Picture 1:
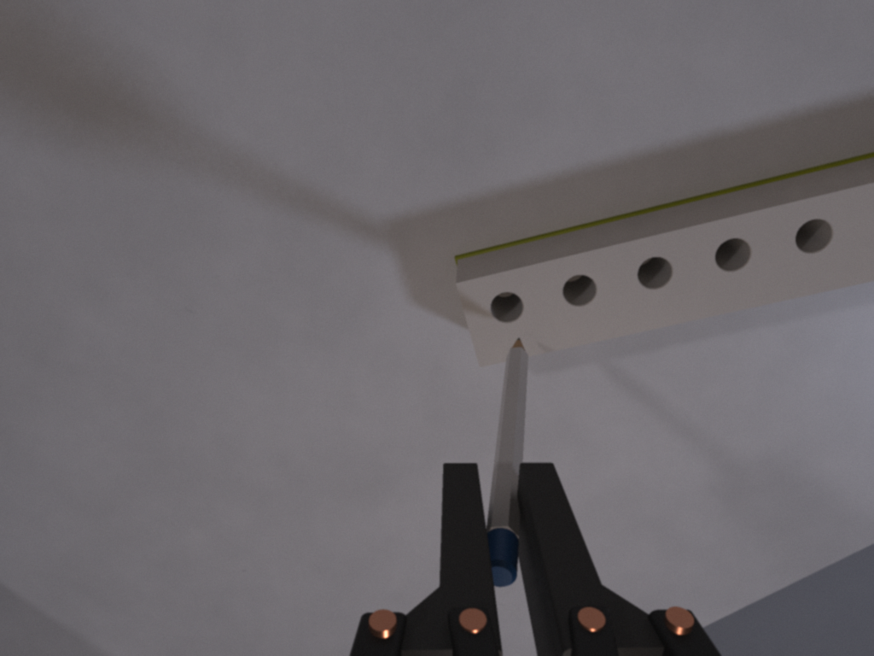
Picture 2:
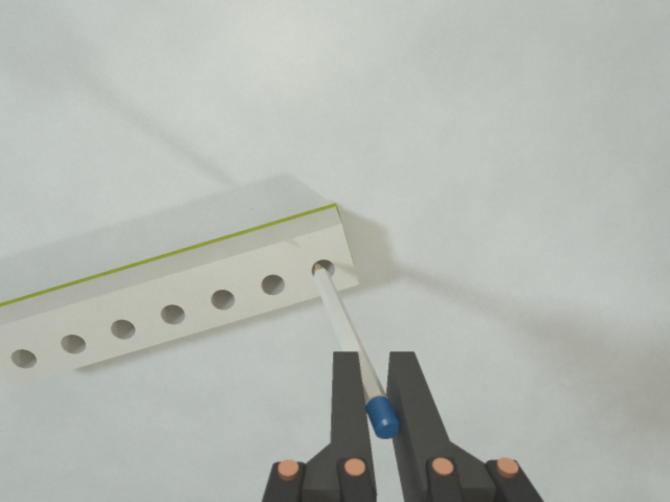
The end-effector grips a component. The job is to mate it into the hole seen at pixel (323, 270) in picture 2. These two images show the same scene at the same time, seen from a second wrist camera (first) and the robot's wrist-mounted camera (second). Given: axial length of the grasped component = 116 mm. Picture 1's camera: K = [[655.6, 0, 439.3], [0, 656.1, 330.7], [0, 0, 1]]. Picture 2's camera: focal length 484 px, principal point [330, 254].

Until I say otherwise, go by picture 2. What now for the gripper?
Tilt the component's back end 6 deg left, pivoting on its leading end. Move the component 2.9 mm right and 9.3 mm farther from the camera. Then guide it straight in.
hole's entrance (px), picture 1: [506, 307]
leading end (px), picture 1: [518, 338]
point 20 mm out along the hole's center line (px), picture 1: [509, 329]
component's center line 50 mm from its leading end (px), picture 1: [512, 410]
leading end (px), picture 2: [316, 263]
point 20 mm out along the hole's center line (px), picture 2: [327, 288]
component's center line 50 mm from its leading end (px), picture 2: [337, 313]
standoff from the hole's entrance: 8.8 mm
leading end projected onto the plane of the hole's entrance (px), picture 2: [314, 255]
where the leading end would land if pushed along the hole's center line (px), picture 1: [517, 328]
